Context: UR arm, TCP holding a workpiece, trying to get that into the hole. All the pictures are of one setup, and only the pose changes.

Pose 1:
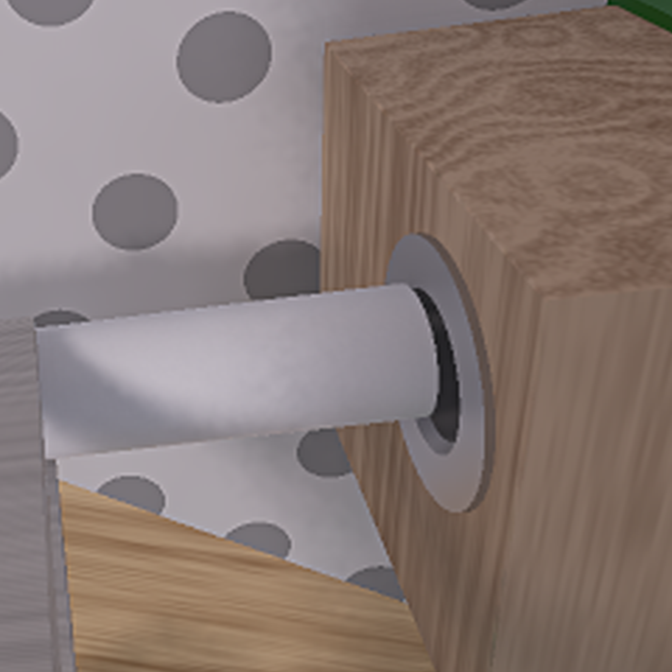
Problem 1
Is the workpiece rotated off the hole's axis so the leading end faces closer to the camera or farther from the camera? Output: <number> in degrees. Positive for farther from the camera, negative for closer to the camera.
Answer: 1

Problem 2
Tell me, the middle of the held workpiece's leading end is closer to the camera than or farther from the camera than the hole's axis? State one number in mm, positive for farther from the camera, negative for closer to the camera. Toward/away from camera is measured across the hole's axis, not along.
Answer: 3.7

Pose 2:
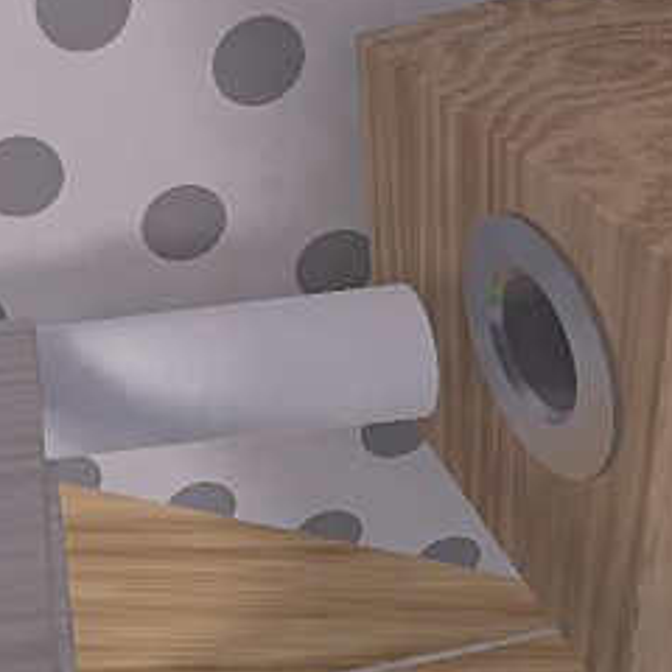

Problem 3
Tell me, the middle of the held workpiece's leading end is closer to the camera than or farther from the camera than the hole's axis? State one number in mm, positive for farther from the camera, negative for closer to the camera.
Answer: 0.7

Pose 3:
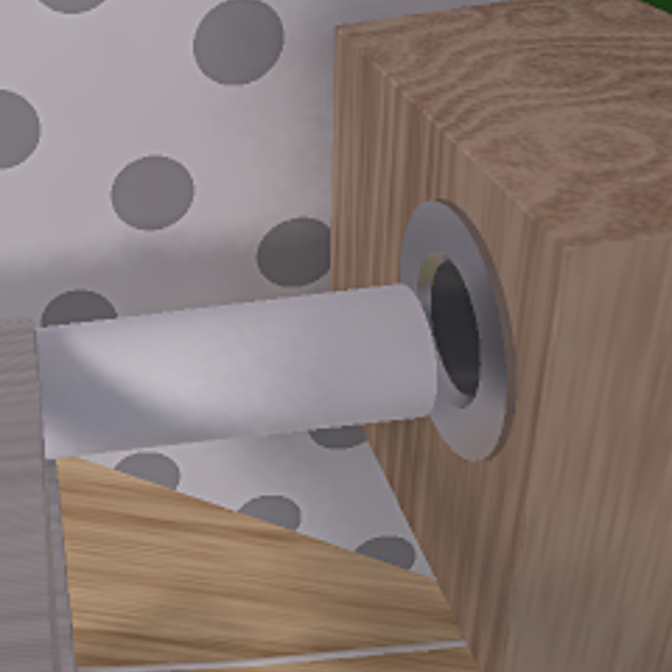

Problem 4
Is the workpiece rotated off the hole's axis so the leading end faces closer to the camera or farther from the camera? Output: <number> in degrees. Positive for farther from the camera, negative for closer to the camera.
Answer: 1

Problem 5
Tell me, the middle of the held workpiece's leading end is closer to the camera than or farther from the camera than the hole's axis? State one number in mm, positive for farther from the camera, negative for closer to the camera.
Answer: -2.4
